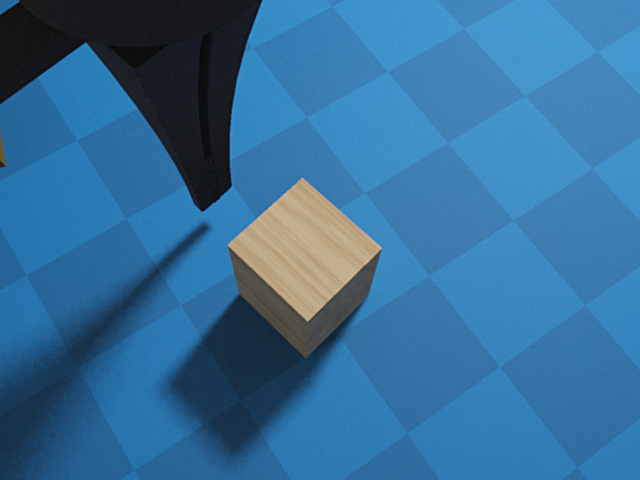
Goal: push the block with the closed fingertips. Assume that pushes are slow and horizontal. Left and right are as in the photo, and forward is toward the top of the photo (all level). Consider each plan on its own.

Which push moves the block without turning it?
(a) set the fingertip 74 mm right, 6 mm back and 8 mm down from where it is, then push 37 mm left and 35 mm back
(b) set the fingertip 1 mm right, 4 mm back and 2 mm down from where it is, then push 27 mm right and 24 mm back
(b)

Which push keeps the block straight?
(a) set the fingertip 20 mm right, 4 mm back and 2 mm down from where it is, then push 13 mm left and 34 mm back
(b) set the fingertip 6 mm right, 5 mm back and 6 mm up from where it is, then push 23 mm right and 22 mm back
(b)

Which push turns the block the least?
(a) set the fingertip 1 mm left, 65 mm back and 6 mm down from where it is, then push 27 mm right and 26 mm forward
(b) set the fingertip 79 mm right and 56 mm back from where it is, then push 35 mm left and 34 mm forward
(a)

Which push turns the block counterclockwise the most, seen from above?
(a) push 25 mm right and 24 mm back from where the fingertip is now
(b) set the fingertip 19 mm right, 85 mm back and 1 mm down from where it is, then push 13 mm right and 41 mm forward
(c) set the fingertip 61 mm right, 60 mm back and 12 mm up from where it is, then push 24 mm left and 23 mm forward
(b)

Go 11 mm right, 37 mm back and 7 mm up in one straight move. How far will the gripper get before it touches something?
About 31 mm

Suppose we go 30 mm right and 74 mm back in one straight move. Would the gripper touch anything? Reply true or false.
true
